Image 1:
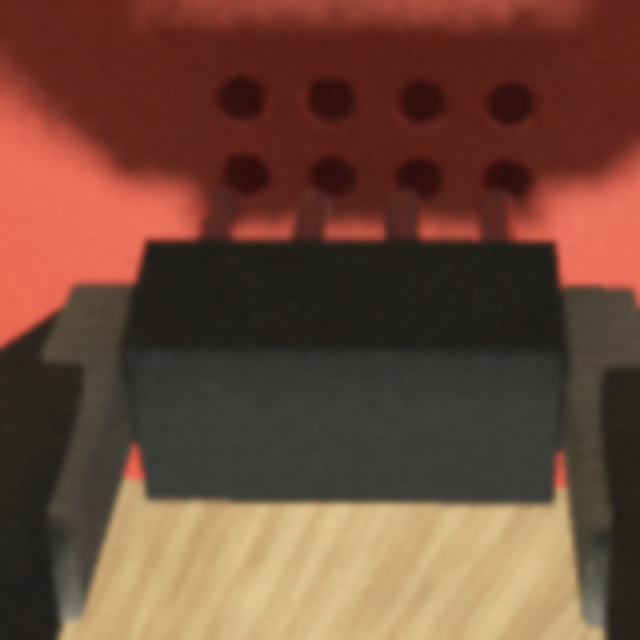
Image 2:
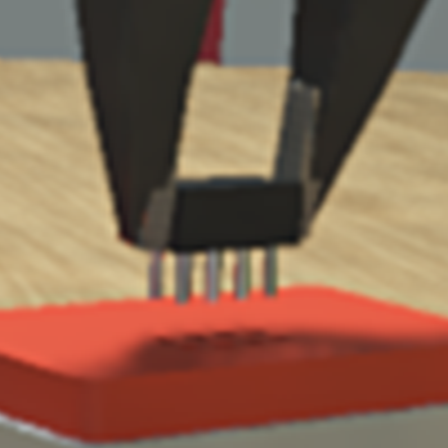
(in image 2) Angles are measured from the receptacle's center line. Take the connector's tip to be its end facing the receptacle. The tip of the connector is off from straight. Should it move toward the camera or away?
away

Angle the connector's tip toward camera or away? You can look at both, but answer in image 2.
away

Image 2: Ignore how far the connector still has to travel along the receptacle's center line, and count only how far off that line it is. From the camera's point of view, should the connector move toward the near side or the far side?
Toward the near side.

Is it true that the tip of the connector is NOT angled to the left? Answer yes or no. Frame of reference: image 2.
yes

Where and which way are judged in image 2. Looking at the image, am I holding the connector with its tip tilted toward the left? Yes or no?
No

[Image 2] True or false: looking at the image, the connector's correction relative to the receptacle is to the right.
True

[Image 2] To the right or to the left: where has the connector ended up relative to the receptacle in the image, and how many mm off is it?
To the left, 3 mm
